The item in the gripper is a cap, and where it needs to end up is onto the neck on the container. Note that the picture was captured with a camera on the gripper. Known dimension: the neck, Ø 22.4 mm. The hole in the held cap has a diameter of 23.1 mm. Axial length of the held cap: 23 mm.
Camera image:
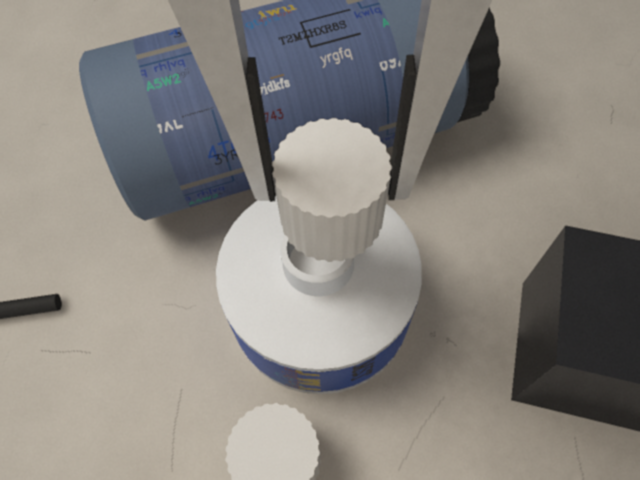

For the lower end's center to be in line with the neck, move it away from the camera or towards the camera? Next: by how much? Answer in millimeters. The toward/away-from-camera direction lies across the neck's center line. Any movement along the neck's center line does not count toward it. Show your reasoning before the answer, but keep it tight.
Lower end at [331, 215], neck at [317, 247]
Gap along the axis ≈ 20.2 mm
Pushed straight on, it lands at [331, 250]
Its miss has a component of 3.2 px towards the camera
Scale that way ≈ 3.03 px/mm
Offset = 3.2 / 3.03 = 1.1 mm
So: Away, 1.1 mm
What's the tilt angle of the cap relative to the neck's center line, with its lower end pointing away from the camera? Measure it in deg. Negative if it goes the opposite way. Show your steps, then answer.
Lower end at [331, 215]
20 mm back along its center line: [331, 172]
If it were straight, that would be at [331, 171]
The difference has a component of 0.8 px towards the camera
At about 3.58 px/mm, that's 0.8 / 3.58 = 0.2 mm
Its rear end leans asin(0.2 / 20) = 1° that way, so its lower end points away from the camera
So: 1
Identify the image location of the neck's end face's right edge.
[353, 246]
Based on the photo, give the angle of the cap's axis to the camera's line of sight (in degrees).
30 deg
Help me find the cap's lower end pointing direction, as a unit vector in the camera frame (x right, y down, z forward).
[0.02, 0.46, 0.89]
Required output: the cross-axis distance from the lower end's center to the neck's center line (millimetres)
4.3 mm
